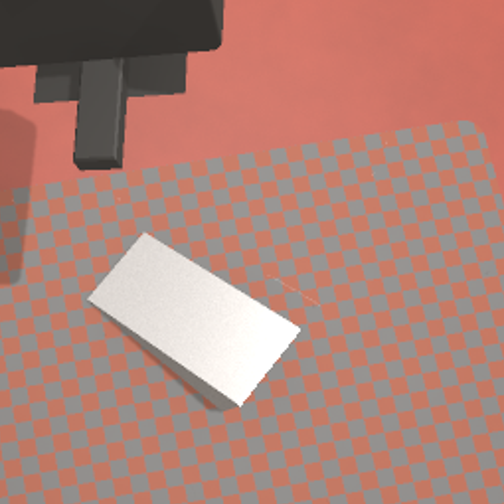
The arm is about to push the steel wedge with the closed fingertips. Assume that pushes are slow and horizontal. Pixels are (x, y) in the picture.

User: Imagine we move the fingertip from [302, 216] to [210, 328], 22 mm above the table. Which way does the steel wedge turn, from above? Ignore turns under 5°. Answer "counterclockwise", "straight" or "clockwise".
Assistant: straight
